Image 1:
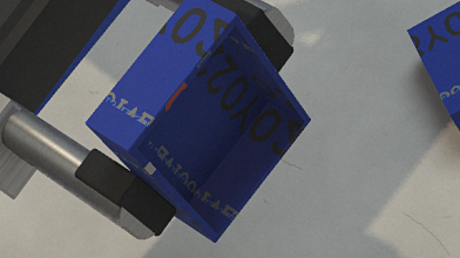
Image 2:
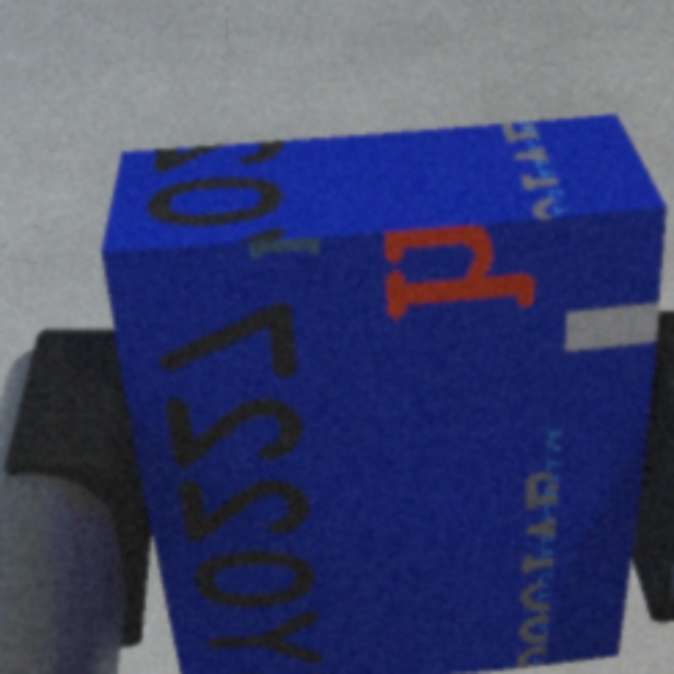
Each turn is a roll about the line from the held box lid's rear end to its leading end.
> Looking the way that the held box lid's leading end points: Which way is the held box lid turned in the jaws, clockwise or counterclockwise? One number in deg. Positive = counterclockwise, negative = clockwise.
3.4

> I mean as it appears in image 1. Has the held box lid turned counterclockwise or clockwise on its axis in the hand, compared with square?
Clockwise
